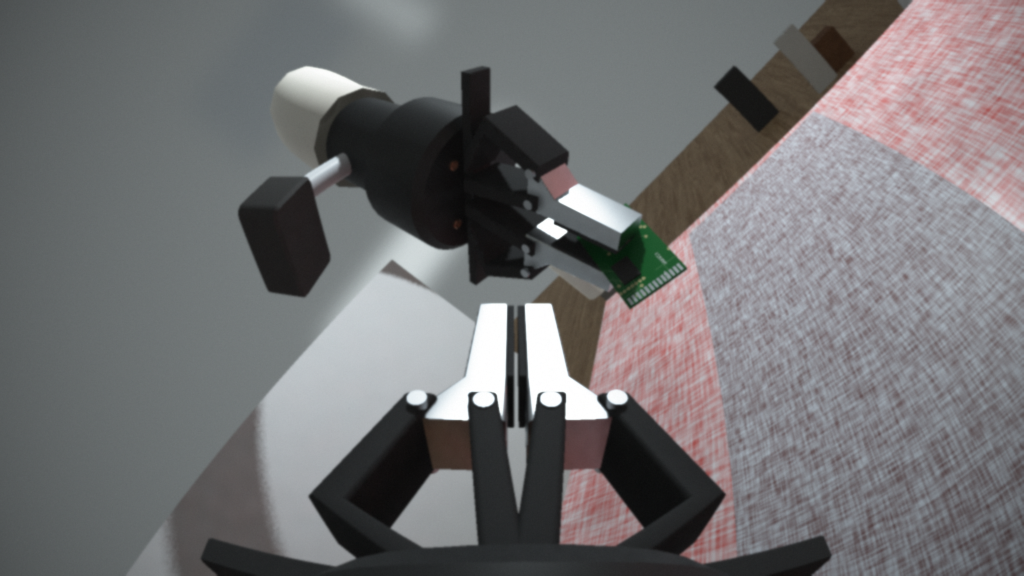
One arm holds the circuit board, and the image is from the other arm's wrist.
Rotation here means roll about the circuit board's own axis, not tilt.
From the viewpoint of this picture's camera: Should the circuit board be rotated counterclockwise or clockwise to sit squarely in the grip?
clockwise
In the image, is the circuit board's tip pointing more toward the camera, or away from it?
toward
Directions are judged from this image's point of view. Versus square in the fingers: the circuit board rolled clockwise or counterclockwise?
counterclockwise
